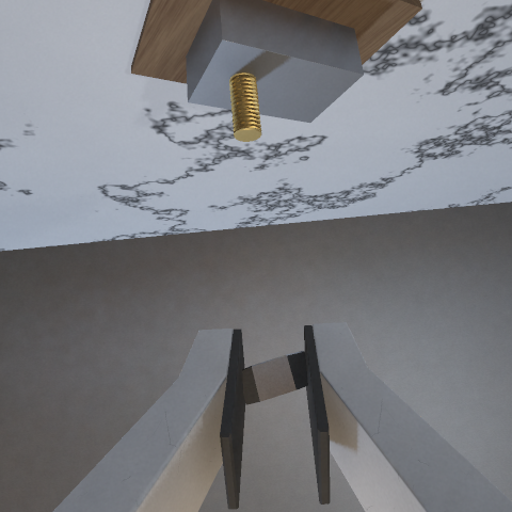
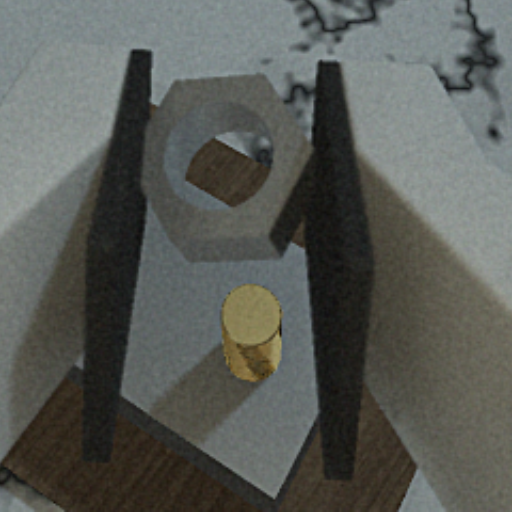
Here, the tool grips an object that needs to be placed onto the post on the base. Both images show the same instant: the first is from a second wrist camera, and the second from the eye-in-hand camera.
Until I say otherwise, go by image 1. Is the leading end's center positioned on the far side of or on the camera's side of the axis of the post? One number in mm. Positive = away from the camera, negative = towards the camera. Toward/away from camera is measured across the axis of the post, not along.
-7.5
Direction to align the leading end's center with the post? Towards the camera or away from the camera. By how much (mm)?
7.5 mm away
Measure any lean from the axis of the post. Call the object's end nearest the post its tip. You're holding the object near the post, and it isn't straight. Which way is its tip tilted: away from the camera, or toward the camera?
away
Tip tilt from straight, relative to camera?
5° away from the camera.
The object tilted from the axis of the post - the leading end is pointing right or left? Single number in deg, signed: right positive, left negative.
-10
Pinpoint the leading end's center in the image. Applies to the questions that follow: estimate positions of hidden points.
(271, 360)
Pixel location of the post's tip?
(247, 135)
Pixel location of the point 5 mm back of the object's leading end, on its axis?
(276, 380)
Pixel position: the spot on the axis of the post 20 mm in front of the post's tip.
(253, 190)
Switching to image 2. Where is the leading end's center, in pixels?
(235, 182)
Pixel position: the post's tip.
(251, 314)
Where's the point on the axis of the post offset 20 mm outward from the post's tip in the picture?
(250, 272)
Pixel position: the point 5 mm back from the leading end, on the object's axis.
(225, 166)
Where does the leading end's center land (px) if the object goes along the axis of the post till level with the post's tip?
(243, 363)
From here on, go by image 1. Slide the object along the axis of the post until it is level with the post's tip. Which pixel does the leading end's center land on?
(249, 125)
